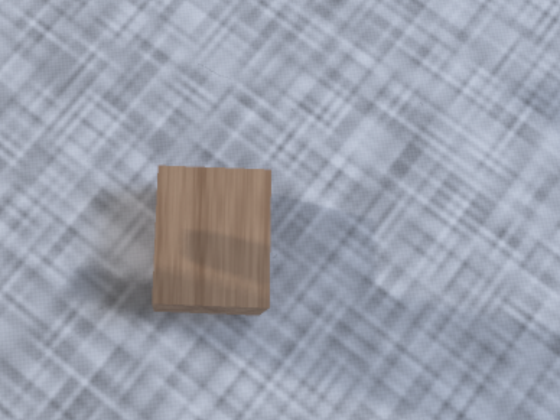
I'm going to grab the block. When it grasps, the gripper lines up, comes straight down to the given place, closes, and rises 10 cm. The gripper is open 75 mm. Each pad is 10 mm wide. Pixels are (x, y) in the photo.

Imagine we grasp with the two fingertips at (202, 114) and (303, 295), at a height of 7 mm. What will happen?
It slips out as the fingers close.
